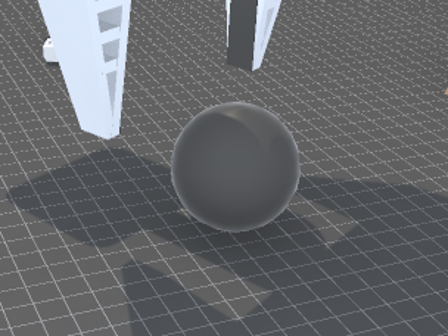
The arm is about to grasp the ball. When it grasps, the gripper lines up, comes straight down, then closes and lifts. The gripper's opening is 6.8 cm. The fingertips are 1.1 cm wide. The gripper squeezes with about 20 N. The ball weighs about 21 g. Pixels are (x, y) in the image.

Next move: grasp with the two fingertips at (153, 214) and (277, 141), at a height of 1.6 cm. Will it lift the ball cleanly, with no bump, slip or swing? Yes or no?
Yes
